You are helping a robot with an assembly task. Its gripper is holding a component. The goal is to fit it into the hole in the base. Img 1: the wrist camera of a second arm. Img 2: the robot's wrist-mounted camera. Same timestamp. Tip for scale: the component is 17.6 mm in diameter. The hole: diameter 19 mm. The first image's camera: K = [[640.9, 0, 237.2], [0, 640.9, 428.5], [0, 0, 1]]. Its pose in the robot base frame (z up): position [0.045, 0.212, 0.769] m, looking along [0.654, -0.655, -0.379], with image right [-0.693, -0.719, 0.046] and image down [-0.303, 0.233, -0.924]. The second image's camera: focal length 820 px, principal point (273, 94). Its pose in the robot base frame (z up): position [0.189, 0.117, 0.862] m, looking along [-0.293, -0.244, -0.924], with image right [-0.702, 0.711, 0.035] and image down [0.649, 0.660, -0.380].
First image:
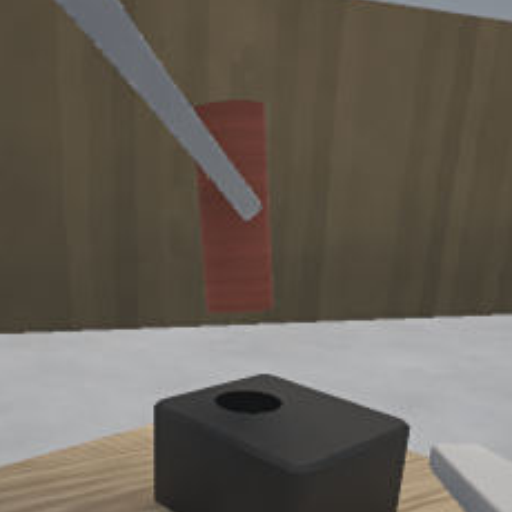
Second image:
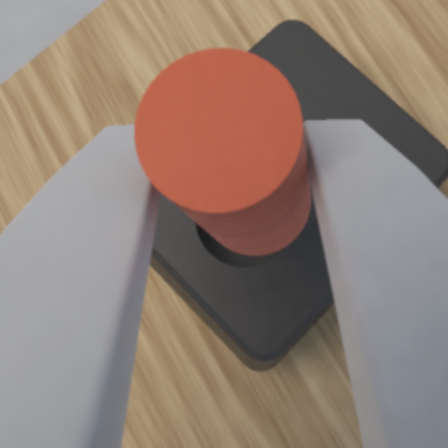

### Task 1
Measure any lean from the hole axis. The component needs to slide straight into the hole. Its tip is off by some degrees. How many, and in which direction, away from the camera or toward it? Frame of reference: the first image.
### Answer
6 degrees, toward the camera.
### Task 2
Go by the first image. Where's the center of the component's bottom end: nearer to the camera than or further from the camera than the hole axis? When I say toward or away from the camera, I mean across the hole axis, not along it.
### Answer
Nearer
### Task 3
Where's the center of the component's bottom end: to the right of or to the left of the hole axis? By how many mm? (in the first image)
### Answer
Left, 3.6 mm
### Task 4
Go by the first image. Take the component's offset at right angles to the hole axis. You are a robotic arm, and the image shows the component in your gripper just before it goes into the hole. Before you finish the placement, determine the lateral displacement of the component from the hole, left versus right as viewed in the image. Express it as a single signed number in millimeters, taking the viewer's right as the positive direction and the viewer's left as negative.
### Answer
-3.6 mm
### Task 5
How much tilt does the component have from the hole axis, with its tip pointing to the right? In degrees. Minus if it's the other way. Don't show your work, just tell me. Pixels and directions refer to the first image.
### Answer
6
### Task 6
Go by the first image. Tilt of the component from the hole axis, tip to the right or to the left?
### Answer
Right
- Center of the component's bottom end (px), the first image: (240, 308)
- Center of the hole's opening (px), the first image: (248, 401)
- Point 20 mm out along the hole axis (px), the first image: (252, 331)
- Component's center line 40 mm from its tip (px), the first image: (230, 143)
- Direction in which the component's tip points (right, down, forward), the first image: [0.06, 0.96, 0.29]
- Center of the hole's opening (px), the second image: (245, 217)
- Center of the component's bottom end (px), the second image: (255, 199)
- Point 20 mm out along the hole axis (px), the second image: (245, 188)
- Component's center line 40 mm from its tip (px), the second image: (226, 144)
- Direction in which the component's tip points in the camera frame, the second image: [0.06, 0.28, 0.96]
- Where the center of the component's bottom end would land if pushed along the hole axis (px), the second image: (253, 236)
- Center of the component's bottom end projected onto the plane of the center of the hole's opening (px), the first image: (235, 402)
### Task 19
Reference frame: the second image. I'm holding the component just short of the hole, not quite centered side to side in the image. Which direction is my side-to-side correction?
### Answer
Leftward.
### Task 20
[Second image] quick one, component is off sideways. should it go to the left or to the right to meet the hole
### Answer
to the left
